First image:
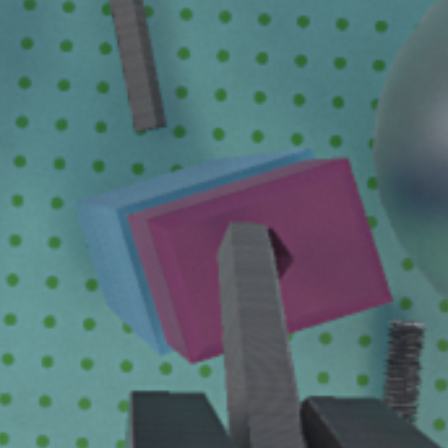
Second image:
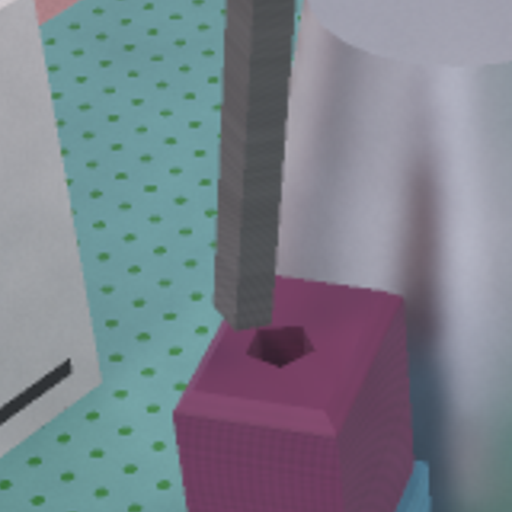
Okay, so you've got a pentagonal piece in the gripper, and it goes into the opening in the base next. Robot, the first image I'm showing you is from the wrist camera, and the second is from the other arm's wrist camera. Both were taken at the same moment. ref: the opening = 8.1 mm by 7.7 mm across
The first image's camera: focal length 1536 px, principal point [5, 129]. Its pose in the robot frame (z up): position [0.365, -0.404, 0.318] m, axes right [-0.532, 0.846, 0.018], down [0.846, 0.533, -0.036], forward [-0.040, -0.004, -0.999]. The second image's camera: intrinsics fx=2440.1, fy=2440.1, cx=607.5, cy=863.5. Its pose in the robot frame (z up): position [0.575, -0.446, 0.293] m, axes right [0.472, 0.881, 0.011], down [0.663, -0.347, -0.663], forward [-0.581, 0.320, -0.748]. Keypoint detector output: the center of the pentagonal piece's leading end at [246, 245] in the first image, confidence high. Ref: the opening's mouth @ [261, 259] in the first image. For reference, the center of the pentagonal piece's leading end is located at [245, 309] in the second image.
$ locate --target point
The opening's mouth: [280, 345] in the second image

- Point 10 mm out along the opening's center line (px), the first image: [276, 263]
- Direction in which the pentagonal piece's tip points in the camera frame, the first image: [0.12, -0.22, 0.97]
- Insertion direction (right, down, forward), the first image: [-0.02, 0.04, 1.00]
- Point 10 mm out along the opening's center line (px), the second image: [272, 272]
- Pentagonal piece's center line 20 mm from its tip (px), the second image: [252, 187]
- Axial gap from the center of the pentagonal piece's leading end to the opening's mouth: 6.0 mm
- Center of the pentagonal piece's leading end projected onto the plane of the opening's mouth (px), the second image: [250, 353]
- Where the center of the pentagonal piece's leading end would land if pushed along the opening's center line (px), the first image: [237, 243]

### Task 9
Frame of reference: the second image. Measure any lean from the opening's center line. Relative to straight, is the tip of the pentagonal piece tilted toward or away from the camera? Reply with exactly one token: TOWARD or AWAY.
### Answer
AWAY

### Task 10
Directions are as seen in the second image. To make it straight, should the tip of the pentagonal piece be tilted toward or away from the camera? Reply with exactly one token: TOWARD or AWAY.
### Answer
TOWARD

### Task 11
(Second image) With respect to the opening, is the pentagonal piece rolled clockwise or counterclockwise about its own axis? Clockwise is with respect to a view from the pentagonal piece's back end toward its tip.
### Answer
Clockwise

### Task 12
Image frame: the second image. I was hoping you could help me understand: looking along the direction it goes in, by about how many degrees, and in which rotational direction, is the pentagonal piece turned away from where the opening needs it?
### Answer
19° clockwise

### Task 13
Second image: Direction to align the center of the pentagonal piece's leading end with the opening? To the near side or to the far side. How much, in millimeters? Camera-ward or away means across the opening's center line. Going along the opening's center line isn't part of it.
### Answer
1.1 mm to the far side

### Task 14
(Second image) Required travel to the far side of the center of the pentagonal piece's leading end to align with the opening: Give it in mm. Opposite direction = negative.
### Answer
1.1

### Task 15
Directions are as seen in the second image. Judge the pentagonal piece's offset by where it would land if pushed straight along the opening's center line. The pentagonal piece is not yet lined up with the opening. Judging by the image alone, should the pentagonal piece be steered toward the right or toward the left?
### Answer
Toward the right

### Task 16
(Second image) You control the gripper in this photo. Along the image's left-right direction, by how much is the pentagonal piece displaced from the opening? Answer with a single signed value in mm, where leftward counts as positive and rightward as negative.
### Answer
+3.5 mm

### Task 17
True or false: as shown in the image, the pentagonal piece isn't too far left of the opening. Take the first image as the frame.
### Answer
False

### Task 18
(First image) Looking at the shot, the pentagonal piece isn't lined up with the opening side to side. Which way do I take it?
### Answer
Right

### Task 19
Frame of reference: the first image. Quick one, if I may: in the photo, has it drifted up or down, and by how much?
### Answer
Up, 2.0 mm

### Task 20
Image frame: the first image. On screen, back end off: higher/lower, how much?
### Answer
Lower, 15°

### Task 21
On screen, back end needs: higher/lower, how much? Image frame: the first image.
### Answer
Higher, 15°
